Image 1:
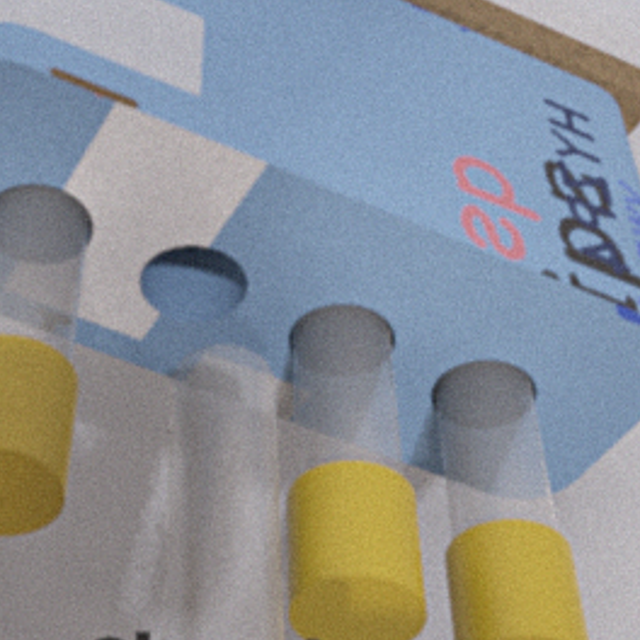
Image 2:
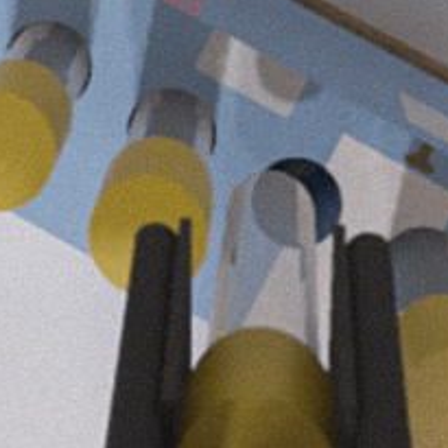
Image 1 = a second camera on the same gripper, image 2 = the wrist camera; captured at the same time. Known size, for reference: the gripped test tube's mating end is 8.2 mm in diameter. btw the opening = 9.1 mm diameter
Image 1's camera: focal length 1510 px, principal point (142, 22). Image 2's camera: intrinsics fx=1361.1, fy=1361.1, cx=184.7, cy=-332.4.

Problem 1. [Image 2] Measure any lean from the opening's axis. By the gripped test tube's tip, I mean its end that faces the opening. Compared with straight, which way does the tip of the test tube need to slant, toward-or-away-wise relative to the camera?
Toward the camera

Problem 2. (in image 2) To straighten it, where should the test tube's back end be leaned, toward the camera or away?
It should be leaned away from the camera.

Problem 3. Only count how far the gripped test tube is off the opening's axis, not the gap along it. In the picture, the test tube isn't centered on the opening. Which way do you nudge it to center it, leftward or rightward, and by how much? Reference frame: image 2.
Rightward, 2.6 mm

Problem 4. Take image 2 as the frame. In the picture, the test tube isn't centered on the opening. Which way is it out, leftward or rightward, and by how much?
Leftward, 2.6 mm

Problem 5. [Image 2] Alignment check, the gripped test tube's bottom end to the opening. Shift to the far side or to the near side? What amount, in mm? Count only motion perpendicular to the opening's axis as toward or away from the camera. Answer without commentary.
2.1 mm to the far side

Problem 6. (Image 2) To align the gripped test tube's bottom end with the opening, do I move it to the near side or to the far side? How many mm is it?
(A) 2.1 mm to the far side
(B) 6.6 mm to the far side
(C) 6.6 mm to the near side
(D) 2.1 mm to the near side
A
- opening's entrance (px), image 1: (193, 284)
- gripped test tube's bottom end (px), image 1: (223, 374)
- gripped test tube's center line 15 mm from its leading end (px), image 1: (223, 541)
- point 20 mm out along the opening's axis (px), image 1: (183, 485)
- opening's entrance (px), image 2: (296, 202)
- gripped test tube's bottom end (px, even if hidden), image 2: (270, 211)
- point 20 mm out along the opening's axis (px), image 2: (301, 291)
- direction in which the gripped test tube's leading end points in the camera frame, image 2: [0.08, 0.05, 1.00]
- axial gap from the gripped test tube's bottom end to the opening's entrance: 7.9 mm
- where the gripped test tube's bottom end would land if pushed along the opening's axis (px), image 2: (270, 181)
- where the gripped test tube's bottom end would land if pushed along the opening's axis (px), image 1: (225, 301)

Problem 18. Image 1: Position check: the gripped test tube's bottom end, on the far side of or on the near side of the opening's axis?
far side

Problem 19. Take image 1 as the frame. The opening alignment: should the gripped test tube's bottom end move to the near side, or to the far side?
near side
